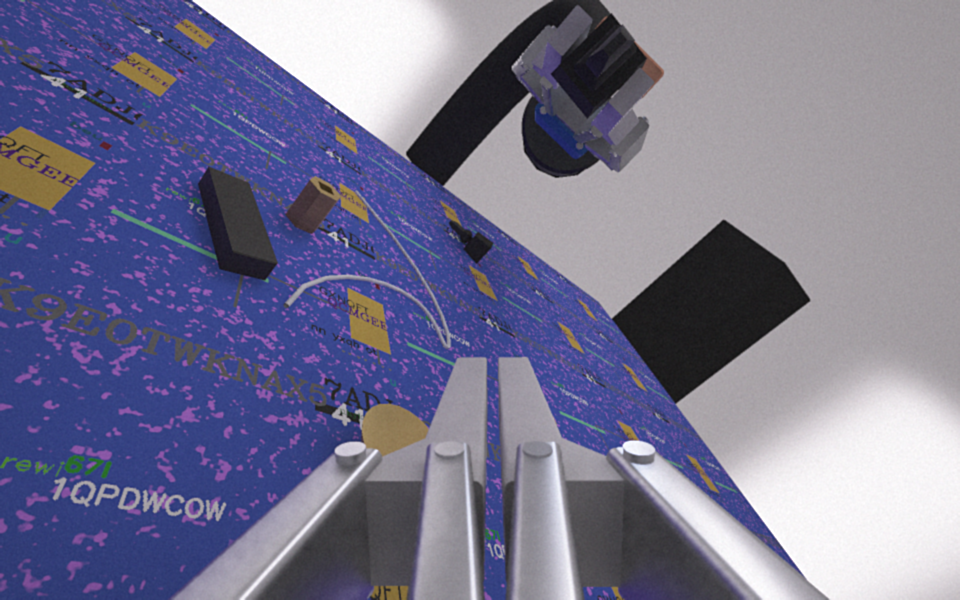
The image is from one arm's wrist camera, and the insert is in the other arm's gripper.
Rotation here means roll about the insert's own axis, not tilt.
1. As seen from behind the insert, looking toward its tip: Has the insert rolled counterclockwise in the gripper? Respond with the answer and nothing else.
Yes
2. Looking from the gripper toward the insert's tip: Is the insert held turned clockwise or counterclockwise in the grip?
Counterclockwise
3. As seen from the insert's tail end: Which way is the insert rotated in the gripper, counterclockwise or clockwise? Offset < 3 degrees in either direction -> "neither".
Counterclockwise
